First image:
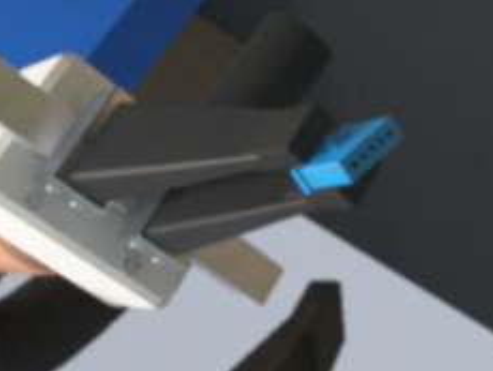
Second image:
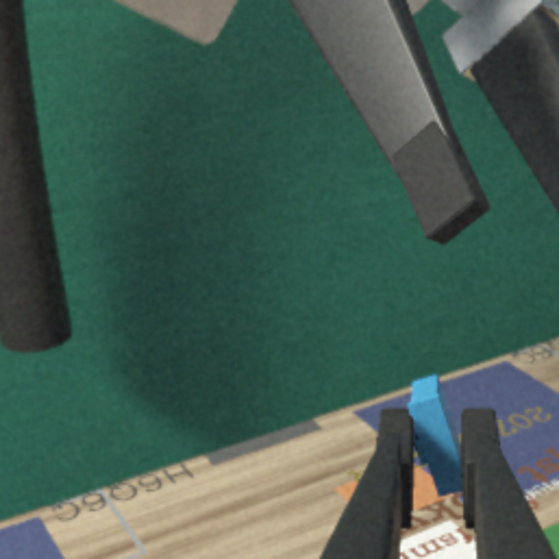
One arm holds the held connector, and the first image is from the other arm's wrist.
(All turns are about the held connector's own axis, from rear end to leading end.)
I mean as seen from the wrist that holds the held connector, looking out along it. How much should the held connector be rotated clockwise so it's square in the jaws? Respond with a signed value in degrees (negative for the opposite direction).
17.6
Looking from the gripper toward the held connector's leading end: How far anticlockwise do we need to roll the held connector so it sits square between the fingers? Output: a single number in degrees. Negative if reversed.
-17.6
